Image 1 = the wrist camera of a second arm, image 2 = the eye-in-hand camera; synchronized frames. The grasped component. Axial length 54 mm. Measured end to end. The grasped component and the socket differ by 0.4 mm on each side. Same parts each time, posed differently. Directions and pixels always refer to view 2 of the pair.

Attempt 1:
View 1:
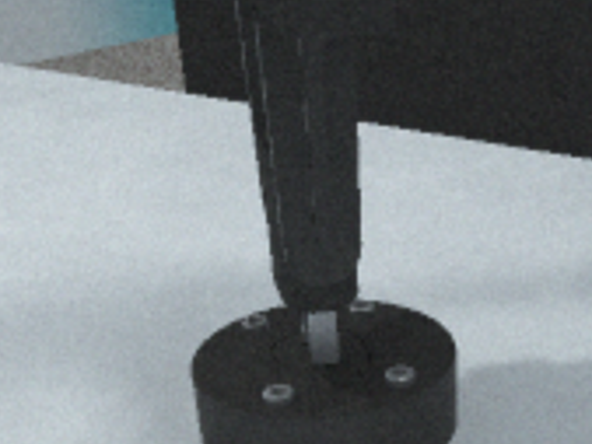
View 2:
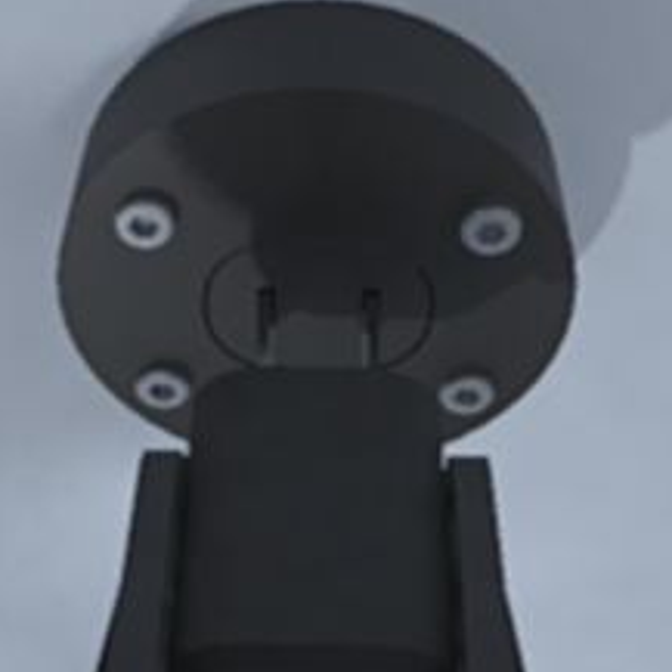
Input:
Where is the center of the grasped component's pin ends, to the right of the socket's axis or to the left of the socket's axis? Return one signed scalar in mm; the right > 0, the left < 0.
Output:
0.0
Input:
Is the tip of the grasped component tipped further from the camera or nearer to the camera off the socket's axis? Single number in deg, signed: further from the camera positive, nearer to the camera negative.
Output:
0
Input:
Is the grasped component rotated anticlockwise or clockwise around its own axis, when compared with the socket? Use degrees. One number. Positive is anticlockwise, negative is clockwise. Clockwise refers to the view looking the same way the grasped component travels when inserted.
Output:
0
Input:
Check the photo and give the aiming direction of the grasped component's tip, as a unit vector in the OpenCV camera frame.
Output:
[0.02, -0.76, 0.65]

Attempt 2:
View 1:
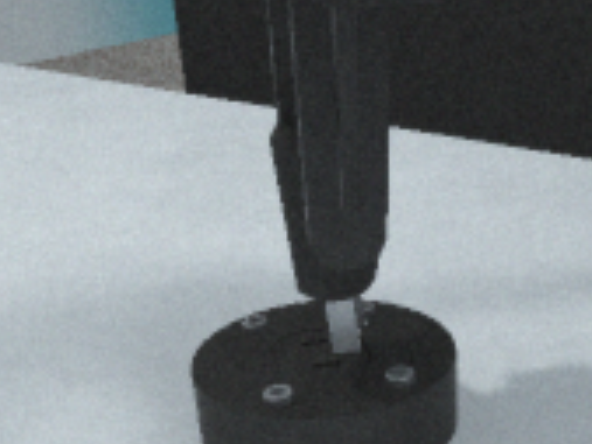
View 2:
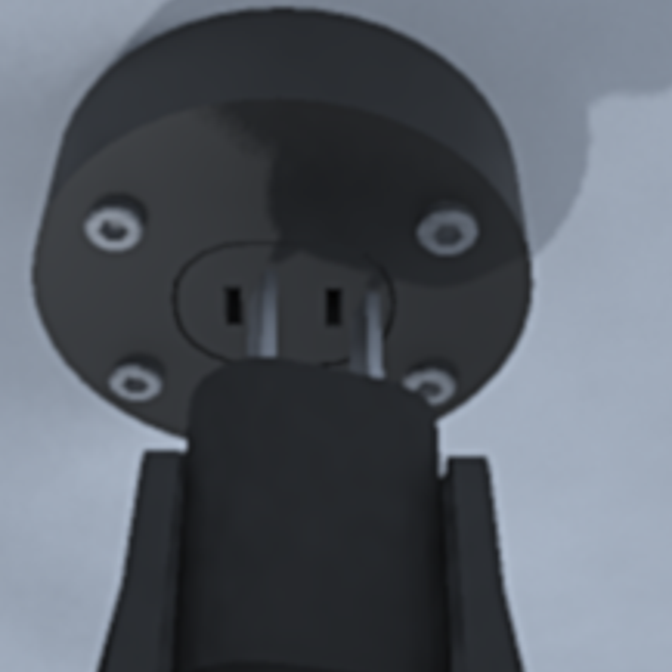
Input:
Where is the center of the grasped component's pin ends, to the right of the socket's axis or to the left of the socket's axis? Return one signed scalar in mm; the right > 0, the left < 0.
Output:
+3.7
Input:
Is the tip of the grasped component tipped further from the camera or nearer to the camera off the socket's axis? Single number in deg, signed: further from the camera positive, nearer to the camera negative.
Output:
-5
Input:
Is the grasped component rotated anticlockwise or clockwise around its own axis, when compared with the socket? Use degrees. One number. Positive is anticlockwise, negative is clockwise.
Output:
-18
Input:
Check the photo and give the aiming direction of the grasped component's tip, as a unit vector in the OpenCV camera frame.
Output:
[0.00, -0.83, 0.56]

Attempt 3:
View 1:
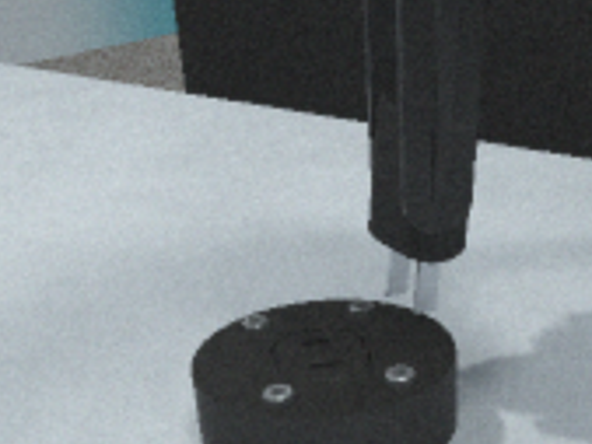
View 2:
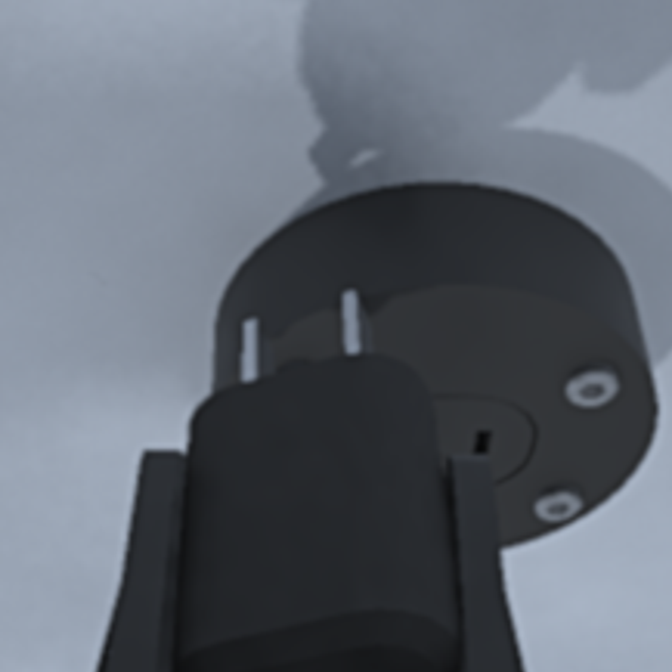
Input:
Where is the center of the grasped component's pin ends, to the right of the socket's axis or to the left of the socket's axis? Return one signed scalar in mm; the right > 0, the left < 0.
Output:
-16.0
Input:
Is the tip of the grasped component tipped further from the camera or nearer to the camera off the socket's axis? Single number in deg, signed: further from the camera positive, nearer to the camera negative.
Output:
+8
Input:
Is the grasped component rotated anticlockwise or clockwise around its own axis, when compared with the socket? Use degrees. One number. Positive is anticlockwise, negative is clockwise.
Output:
+20
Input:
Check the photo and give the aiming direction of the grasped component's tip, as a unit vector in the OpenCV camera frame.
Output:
[-0.02, -0.71, 0.71]

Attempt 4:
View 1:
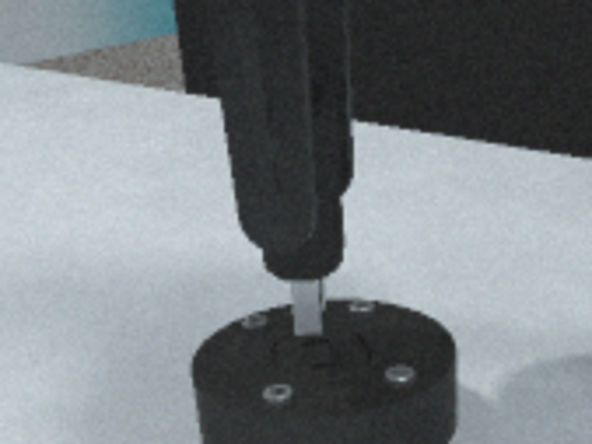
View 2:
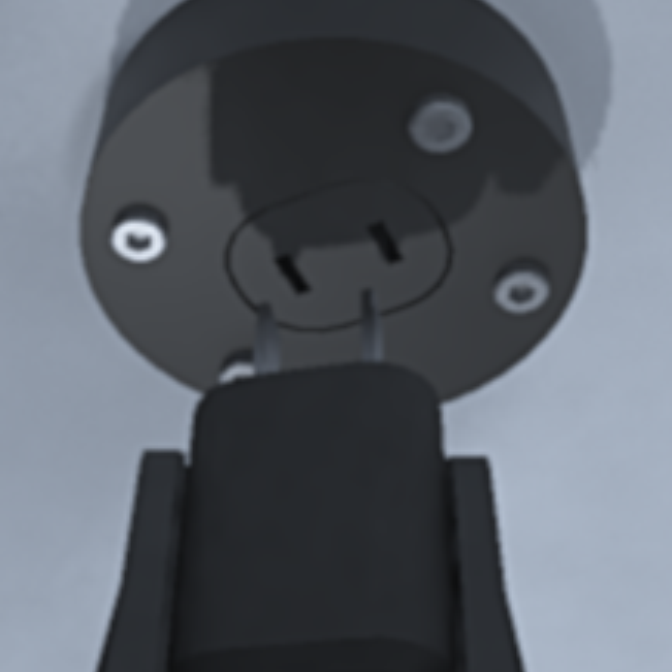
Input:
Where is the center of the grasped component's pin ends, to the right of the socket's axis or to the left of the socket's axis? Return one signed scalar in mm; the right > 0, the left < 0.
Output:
-2.2
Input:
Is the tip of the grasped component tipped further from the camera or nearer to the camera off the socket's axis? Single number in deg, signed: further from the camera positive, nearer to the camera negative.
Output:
0
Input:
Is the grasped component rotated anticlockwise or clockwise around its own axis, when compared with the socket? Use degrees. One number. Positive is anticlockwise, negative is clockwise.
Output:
-14
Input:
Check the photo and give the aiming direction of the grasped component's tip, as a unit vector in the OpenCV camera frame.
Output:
[0.02, -0.76, 0.65]

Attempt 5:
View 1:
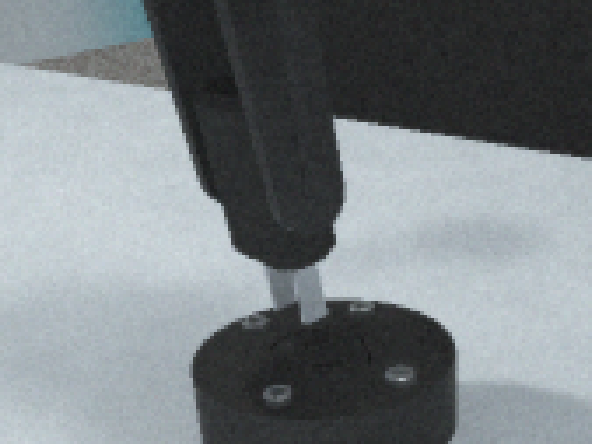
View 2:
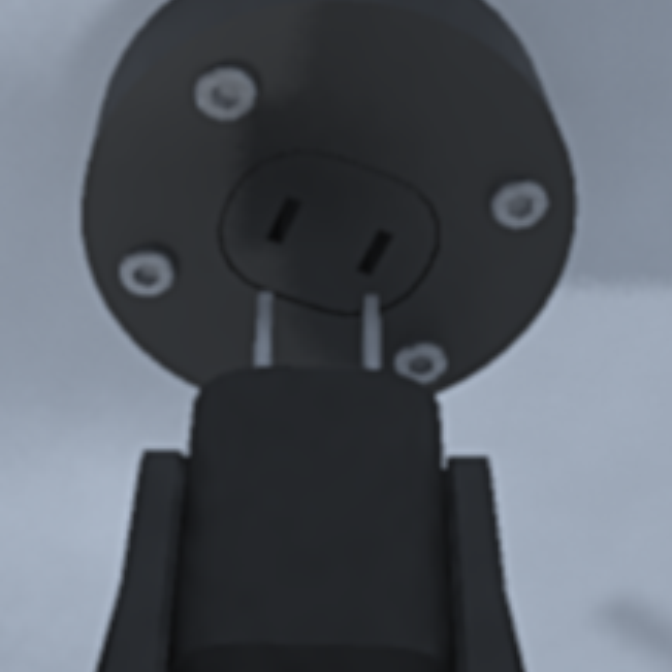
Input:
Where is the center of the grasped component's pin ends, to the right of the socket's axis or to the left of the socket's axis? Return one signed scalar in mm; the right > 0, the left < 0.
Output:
-2.0
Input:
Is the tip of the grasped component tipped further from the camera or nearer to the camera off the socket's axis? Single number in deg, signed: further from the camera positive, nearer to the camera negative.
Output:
-7
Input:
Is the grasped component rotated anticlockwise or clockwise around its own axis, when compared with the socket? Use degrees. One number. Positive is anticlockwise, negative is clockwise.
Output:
+23
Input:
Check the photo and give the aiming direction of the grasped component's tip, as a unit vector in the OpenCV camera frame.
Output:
[0.02, -0.76, 0.65]
